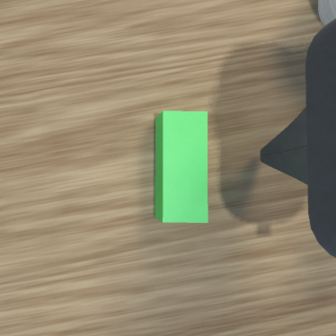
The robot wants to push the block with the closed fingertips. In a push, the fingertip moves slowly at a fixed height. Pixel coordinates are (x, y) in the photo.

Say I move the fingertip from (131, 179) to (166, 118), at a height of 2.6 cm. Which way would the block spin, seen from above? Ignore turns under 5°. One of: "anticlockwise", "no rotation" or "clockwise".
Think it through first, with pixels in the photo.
In the photo, it goes mostly up.
The center of mass is at (180, 167).
The push's line passes left of the center of mass.
Pushing up, left of the center of mass, turns it clockwise.
Answer: clockwise
